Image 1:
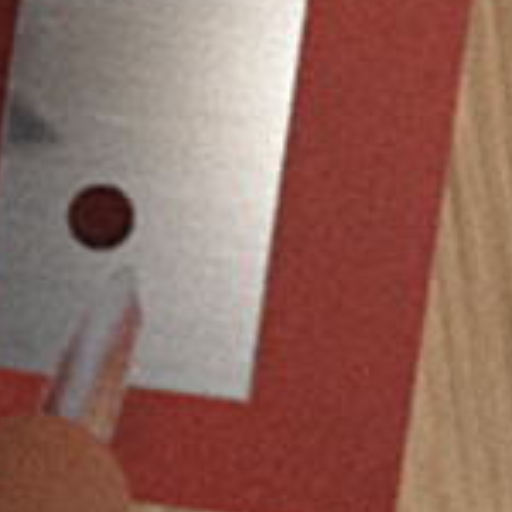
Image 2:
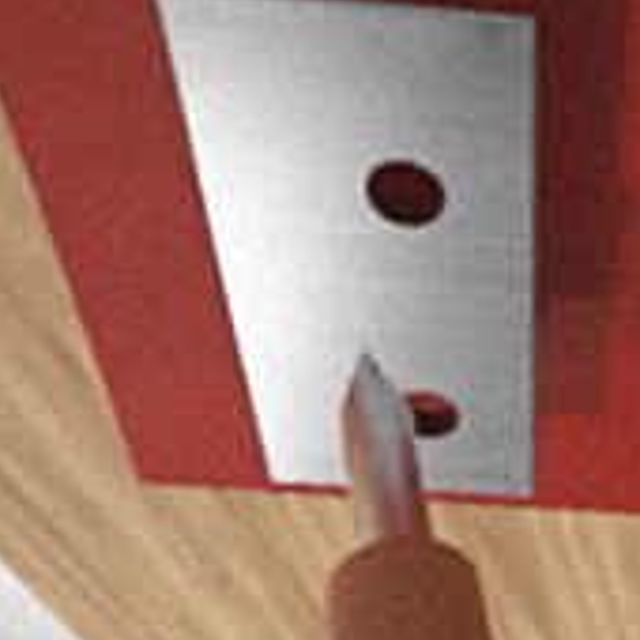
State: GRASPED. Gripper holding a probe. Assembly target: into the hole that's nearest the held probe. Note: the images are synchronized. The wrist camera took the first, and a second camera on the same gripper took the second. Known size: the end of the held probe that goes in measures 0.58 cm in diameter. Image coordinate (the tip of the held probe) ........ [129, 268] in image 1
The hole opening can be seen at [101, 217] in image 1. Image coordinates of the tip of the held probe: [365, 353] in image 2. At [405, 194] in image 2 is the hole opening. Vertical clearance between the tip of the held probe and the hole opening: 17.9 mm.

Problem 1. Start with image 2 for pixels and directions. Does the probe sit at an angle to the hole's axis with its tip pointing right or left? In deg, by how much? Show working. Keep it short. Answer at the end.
Tip at [365, 353]
30 mm back along its center line: [405, 600]
If it were straight, that would be at [316, 637]
The difference has a component of 80.5 px right
At about 14.02 px/mm, that's 80.5 / 14.02 = 5.7 mm
Its tail end leans asin(5.7 / 30) = 11° that way, so its tip points left
Answer: left, 11 degrees
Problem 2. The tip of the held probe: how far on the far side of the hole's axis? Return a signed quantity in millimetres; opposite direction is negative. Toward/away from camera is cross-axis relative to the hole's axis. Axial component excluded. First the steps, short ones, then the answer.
Image 2: tip at [365, 353], hole at [405, 194]
Image 1: tip at [129, 268], hole at [101, 217]
Let g be the gap along the axis, d the offset away from image 2's camera, and s the offset to the right in image 2
s ≈ -1.2 mm
In image 2 it looks 13.5 mm out along the axis: 0.62 g + 0.78 d + 0.01 s = 13.5
In image 1 it looks 4.5 mm out along the axis: 0.37 g - 0.85 d - 0.38 s = 4.5
Solving: g = 17.9 mm, d = 3.1 mm
Answer: 3.1
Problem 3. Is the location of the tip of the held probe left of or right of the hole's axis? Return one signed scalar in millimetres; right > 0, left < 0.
-1.2
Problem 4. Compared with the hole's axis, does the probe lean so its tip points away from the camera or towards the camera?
away
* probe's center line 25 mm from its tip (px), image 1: [63, 448]
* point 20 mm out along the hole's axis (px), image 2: [380, 347]
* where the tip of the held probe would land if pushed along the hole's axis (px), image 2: [388, 217]
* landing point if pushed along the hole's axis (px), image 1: [121, 194]
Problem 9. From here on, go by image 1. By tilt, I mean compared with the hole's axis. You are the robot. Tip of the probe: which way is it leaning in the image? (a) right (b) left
a
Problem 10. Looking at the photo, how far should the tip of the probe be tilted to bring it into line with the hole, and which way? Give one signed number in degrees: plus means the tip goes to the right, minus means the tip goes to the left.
-14°
